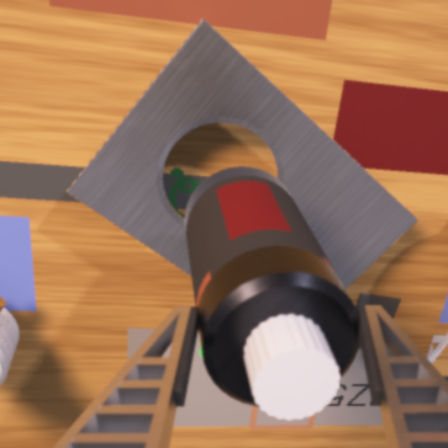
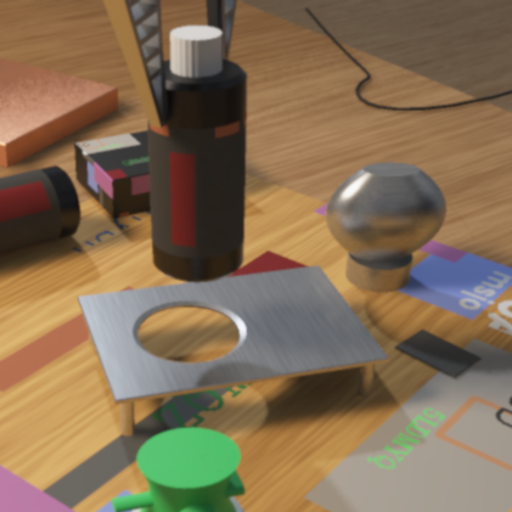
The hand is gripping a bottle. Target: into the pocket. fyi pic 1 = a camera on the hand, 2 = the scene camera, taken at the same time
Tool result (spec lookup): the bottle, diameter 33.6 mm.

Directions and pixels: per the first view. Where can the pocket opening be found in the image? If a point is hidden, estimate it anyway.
(221, 180)
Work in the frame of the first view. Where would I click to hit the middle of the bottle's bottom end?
(239, 218)
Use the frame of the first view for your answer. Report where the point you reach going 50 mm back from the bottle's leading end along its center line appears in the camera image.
(267, 297)
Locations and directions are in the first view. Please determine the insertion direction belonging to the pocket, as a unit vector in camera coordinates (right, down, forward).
[-0.15, -0.53, 0.83]
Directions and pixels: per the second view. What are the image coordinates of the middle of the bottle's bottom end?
(198, 263)
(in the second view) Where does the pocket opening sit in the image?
(189, 330)
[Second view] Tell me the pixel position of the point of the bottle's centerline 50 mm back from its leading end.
(197, 133)
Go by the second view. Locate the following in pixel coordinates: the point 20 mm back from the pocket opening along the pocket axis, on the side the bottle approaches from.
(190, 285)
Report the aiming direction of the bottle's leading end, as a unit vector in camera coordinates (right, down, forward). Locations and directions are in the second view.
[0.01, 0.84, 0.54]
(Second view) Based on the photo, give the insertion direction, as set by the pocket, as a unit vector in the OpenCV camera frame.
[-0.02, 0.82, 0.58]
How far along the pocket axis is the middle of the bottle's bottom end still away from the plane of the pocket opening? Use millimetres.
28 mm
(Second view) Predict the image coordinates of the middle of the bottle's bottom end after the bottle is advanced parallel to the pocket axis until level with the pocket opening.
(196, 327)
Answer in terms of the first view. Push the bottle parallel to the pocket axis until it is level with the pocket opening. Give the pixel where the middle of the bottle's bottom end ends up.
(231, 183)
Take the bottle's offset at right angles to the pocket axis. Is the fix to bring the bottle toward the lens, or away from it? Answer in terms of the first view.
Toward the lens, 2 mm.
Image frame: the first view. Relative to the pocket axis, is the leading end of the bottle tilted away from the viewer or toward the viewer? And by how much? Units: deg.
Away, 2°
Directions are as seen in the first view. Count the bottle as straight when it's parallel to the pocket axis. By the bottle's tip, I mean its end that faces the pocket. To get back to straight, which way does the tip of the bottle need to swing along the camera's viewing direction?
Toward the camera
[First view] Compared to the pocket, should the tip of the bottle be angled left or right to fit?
Right.
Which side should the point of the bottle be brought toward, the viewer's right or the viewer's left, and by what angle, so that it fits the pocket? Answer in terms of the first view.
The viewer's right, 2°
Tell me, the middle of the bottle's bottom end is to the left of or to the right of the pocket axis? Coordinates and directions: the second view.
Right
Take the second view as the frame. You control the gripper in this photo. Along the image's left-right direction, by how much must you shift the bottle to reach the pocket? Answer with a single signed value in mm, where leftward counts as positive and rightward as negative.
+3 mm
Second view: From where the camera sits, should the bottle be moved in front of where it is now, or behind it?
in front
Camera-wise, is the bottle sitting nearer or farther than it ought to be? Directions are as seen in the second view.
farther
